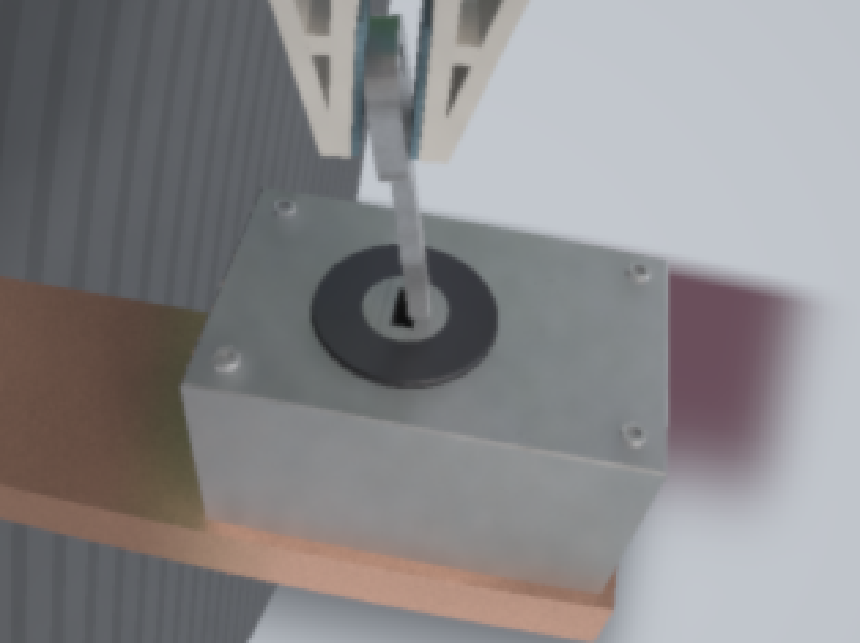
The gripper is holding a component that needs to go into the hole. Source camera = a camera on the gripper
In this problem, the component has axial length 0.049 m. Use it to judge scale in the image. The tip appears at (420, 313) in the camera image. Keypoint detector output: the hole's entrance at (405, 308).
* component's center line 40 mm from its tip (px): (391, 96)
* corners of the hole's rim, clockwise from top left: (398, 287), (421, 291), (412, 329), (389, 325)
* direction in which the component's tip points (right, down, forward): [0.10, 0.60, 0.80]
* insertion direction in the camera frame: [-0.07, 0.60, 0.80]
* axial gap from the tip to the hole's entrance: 1.3 mm
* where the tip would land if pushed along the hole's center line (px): (420, 319)
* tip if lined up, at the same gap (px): (406, 302)
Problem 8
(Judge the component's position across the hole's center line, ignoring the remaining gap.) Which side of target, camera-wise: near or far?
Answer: Near.
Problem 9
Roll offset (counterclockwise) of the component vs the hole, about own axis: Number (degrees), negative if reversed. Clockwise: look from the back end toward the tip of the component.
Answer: 8
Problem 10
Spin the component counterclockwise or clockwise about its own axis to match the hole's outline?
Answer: clockwise
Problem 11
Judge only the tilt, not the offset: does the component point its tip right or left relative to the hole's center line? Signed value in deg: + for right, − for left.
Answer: 10
